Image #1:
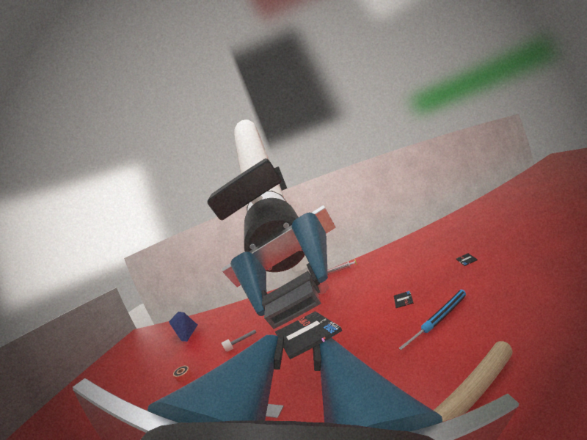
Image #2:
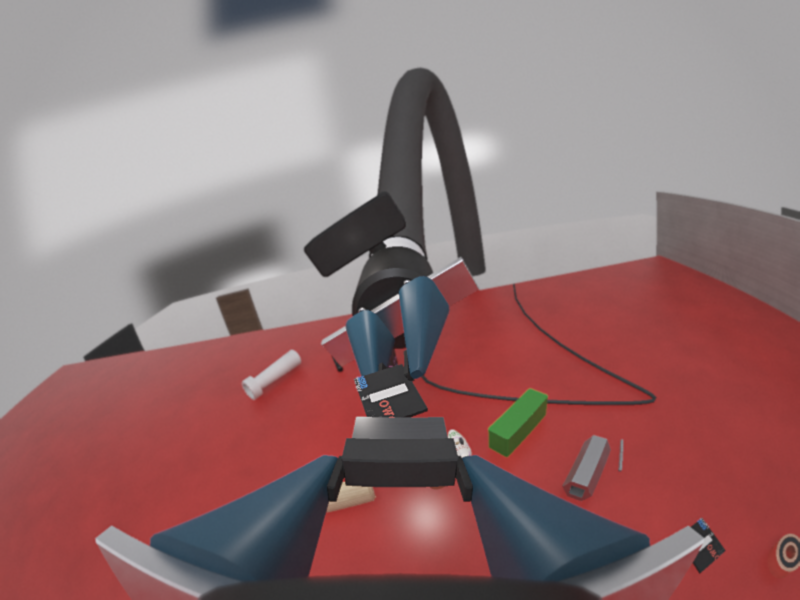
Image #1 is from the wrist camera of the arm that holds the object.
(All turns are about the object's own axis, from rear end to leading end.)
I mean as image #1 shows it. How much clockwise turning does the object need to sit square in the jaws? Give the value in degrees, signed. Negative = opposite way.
+26
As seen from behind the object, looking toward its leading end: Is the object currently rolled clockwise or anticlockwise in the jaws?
anticlockwise
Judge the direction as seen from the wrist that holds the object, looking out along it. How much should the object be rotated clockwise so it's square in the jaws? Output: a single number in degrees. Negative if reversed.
+26
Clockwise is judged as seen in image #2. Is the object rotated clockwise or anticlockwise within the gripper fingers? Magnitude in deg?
clockwise, 26°
